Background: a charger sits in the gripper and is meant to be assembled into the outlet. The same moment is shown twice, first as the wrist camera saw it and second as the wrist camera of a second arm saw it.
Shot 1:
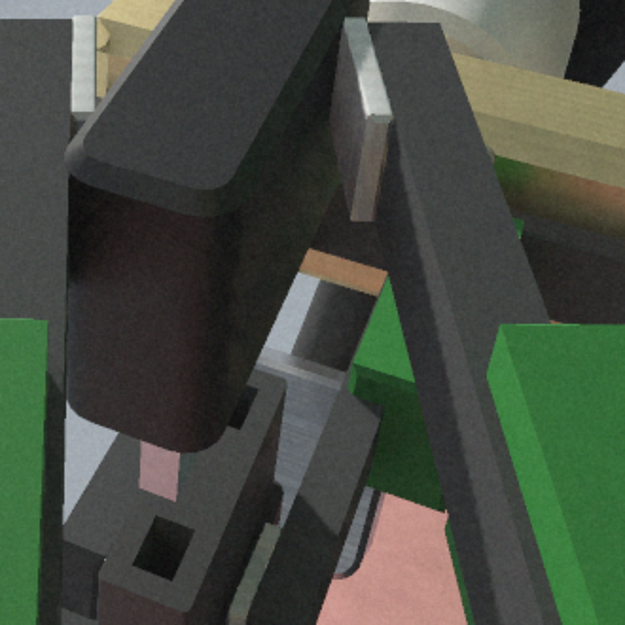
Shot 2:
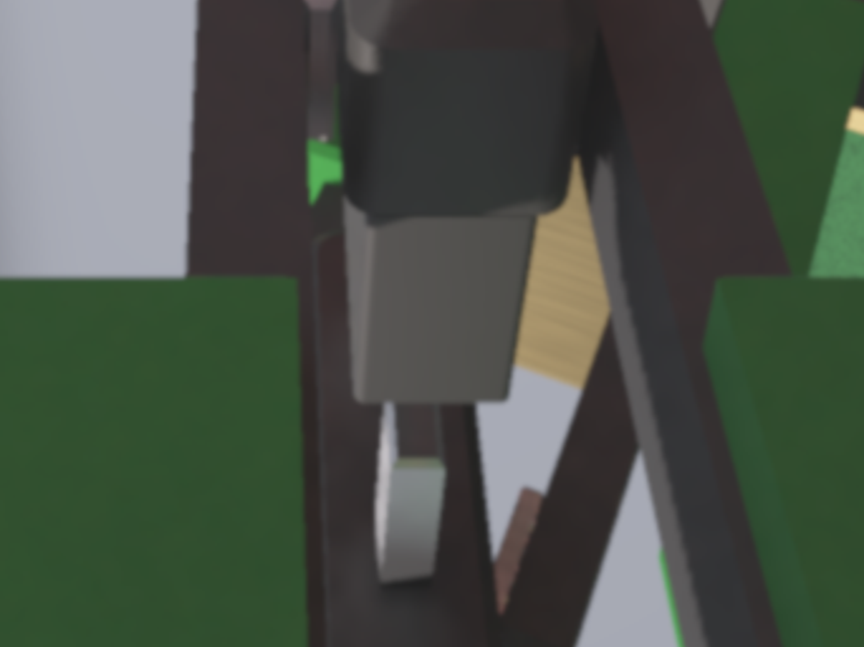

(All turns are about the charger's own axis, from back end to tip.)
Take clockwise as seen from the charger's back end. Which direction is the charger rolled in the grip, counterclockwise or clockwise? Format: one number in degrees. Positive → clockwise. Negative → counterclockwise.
24
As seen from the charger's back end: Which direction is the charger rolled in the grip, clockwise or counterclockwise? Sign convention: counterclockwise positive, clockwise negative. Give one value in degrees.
-24
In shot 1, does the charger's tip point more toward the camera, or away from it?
away
